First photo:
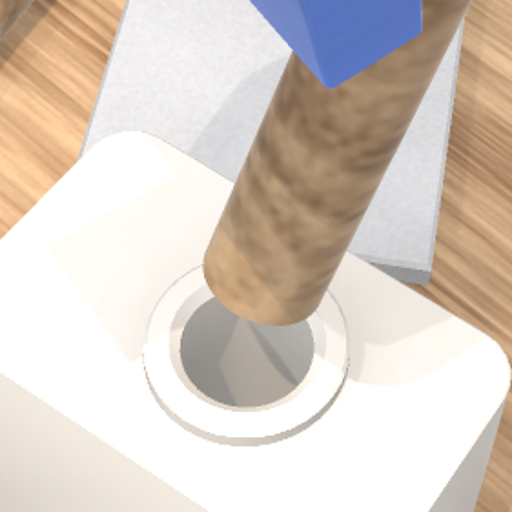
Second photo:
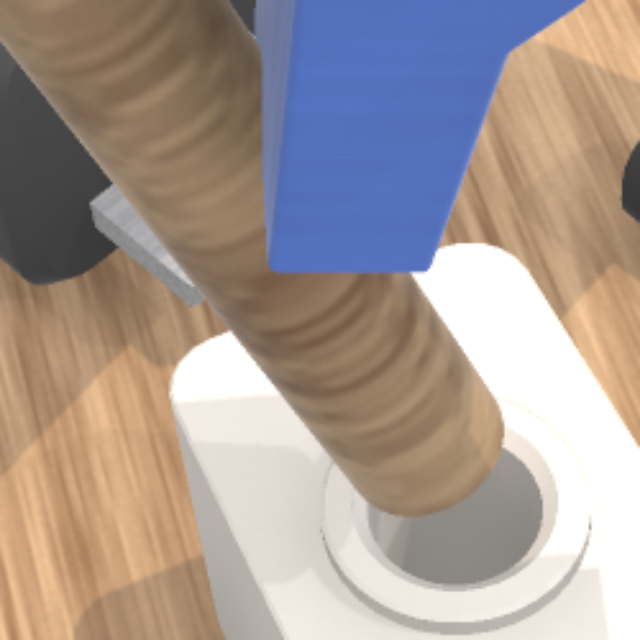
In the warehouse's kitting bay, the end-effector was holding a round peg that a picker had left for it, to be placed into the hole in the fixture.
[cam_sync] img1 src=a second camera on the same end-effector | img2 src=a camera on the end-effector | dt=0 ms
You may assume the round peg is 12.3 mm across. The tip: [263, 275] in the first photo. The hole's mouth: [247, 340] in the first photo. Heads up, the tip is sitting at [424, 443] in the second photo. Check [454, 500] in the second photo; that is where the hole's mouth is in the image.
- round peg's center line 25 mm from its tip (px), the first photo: [348, 93]
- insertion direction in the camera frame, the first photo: [-0.12, 0.66, 0.75]
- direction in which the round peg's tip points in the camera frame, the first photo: [-0.37, 0.75, 0.56]
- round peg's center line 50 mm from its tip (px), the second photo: [127, 35]
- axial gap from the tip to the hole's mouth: 10 mm
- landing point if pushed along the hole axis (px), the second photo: [429, 510]
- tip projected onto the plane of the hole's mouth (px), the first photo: [260, 326]

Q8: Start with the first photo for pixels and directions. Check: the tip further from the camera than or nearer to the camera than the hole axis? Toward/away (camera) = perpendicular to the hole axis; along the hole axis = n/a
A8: further

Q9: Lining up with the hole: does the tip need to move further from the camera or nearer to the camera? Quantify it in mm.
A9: nearer, 2 mm

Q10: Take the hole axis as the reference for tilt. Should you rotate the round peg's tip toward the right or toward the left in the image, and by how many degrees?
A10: Toward the right, 15°

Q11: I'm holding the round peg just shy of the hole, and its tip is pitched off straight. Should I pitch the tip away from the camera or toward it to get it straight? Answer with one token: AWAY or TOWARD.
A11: AWAY

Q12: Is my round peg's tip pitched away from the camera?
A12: No.

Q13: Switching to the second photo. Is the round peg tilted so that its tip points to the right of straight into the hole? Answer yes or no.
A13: yes
